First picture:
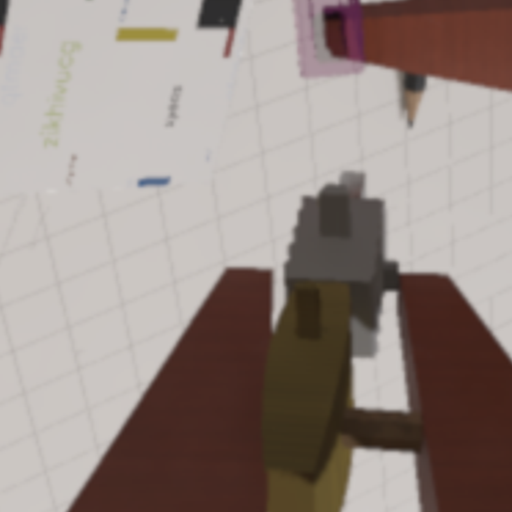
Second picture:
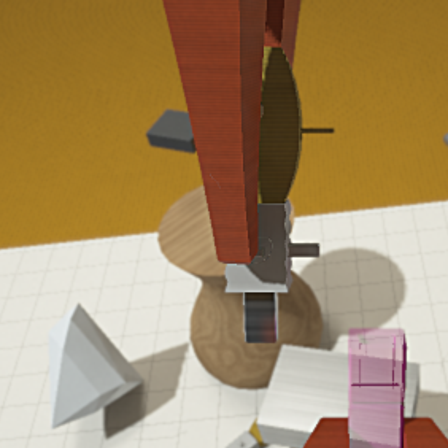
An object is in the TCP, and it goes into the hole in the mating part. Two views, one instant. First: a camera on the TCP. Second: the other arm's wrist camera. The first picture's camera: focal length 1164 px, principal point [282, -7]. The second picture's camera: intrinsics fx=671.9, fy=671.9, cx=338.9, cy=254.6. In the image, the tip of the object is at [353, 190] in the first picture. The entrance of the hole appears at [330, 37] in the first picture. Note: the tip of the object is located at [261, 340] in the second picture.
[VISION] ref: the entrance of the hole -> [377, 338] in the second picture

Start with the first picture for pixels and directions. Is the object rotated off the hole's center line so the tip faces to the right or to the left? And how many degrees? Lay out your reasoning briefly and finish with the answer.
Tip at [353, 190]
30 mm back along its center line: [316, 381]
If it were straight, that would be at [385, 379]
The difference has a component of 68.2 px to the left
At about 11.83 px/mm, that's 68.2 / 11.83 = 5.8 mm
Its tail end leans asin(5.8 / 30) = 11° that way, so its tip points to the right
Answer: Right, 11 degrees

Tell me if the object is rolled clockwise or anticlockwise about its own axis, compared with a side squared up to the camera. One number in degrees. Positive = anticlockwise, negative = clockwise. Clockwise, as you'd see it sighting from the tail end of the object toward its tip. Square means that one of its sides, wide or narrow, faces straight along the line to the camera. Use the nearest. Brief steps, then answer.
Across its tip, its midline runs from [340, 189] to [366, 190]
Square to the camera, that would run from [340, 187] to [366, 193]
So it's rolled about 11° anticlockwise
Answer: 11

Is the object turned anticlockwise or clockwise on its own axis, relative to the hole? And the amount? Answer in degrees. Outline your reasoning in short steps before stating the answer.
Across its tip, its midline runs from [340, 189] to [366, 190]
Matched to the hole, that would run from [340, 190] to [366, 190]
So it's rolled about 1° clockwise
Answer: Clockwise, 1 degree

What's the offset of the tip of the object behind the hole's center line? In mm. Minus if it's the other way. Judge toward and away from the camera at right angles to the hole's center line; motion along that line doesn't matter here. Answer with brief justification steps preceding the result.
The first picture: tip at [353, 190], hole at [330, 37]
The second picture: tip at [261, 340], hole at [377, 338]
Let g be the gap along the axis, d the offset away from the first picture's camera, and s the offset to the right in the first picture
s ≈ -0.2 mm
In the first picture it looks 16.7 mm out along the axis: 0.42 g + 0.91 d = 16.7
In the second picture it looks -0.9 mm out along the axis: 0.88 g - 0.07 d - 0.46 s = -0.9
Solving: g = 0.3 mm, d = 18.2 mm
Answer: 18.2
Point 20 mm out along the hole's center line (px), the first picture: [346, 132]
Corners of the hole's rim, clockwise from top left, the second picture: [359, 333], [393, 333], [395, 343], [360, 343]
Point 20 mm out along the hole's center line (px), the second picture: [380, 217]
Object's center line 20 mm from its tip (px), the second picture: [258, 212]
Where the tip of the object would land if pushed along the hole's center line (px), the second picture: [261, 342]
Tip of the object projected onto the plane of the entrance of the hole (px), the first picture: [353, 188]
